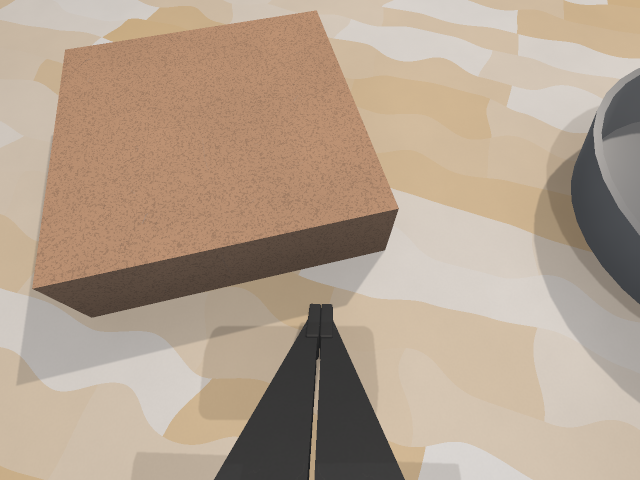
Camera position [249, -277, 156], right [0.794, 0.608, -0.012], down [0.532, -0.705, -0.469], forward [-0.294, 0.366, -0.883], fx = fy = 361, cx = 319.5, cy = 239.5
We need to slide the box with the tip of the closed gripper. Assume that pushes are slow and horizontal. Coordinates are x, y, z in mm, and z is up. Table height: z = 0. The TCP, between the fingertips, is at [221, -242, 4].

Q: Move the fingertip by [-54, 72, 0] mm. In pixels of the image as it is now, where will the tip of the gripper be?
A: [322, 152]

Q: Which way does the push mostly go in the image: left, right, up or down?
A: up

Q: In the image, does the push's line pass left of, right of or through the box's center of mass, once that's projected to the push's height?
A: Right of it

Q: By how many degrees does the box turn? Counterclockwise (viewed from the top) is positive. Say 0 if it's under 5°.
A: 31
